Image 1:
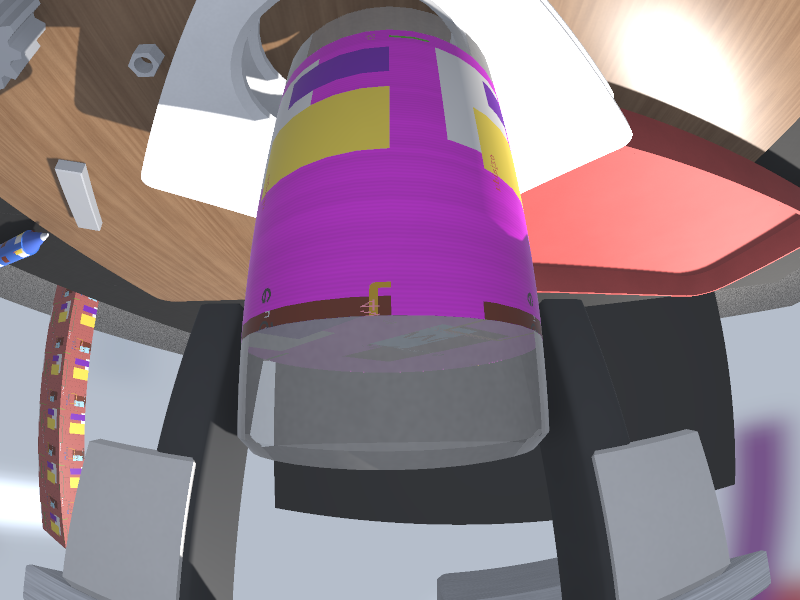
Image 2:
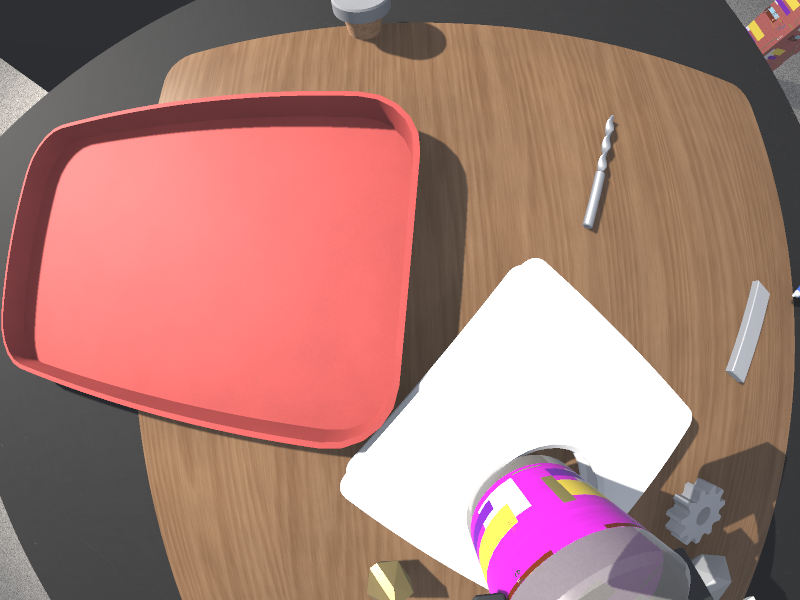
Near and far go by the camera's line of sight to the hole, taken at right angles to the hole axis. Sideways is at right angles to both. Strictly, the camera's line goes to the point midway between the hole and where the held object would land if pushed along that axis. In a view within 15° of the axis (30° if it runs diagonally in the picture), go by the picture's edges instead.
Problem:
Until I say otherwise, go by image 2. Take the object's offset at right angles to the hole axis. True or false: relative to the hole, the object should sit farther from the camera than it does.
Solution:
True
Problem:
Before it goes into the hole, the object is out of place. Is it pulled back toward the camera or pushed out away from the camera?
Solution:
Pulled back
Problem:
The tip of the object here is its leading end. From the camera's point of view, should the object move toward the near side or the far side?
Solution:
Toward the far side.
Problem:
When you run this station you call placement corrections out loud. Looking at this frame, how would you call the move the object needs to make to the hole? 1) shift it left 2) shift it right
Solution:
2
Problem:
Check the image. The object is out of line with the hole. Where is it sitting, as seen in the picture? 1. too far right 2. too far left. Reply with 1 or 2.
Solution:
2
